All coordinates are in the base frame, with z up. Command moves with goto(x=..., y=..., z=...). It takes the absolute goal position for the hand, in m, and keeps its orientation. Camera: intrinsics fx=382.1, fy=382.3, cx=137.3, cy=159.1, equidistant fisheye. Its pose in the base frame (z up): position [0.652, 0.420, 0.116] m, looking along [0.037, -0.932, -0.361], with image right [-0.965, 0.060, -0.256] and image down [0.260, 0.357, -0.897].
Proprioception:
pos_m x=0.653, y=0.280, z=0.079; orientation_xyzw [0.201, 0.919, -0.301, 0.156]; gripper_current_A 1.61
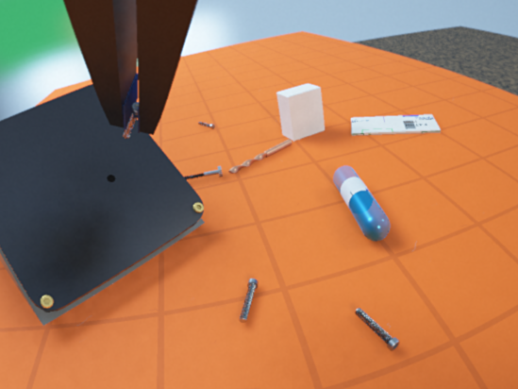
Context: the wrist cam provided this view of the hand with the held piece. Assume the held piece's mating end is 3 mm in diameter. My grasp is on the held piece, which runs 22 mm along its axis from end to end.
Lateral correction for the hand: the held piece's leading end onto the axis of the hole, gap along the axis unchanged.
goto(x=0.653, y=0.278, z=0.081)

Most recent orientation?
[0.201, 0.919, -0.301, 0.156]
